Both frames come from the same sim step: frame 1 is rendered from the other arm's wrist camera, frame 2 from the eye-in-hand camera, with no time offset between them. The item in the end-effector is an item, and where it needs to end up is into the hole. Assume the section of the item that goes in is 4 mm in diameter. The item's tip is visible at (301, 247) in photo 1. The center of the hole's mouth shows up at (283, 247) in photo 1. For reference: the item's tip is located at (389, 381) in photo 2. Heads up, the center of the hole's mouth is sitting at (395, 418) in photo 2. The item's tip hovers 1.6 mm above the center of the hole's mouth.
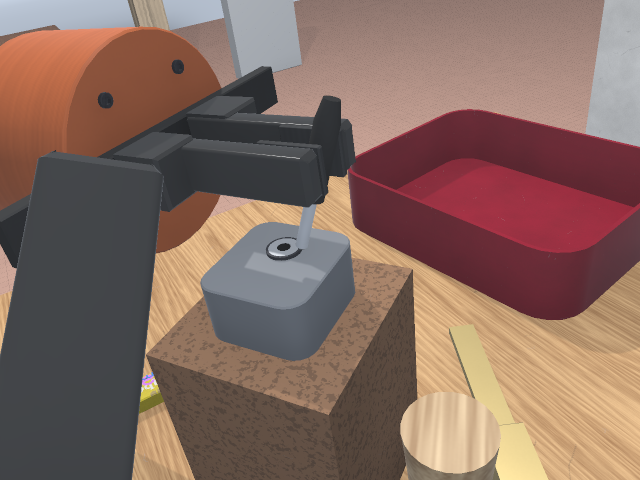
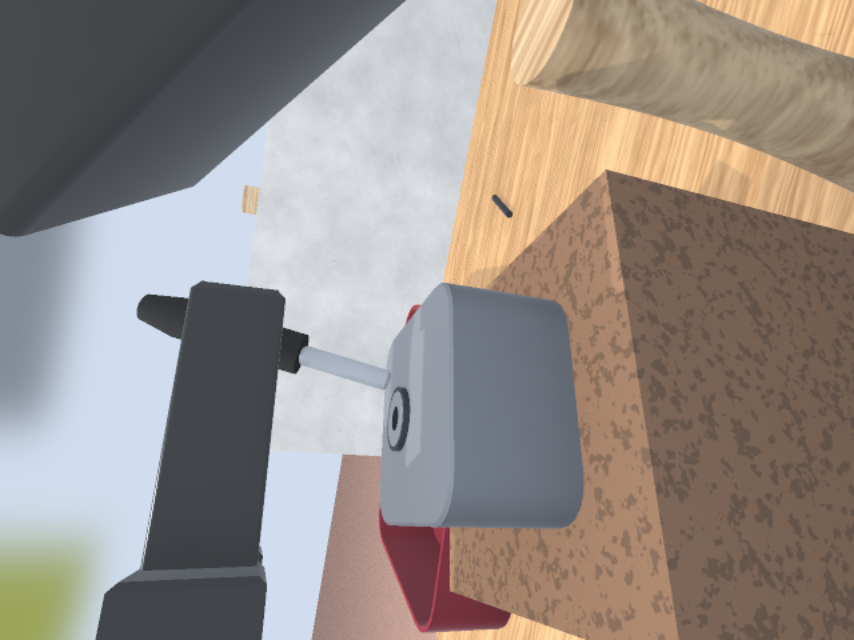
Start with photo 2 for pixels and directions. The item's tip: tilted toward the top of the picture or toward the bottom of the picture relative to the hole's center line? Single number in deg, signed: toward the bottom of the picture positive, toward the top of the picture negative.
12

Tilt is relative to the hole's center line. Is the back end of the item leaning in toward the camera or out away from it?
away

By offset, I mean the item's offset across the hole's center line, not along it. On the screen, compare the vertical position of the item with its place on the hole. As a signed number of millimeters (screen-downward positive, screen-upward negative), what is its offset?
-7.0 mm

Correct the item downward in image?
Yes
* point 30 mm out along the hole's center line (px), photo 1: (268, 165)
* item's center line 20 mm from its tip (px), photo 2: (291, 351)
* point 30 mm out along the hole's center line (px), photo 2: (229, 405)
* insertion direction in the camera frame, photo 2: [0.95, 0.13, 0.29]
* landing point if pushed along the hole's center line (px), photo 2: (397, 381)
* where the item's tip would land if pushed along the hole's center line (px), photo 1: (301, 251)
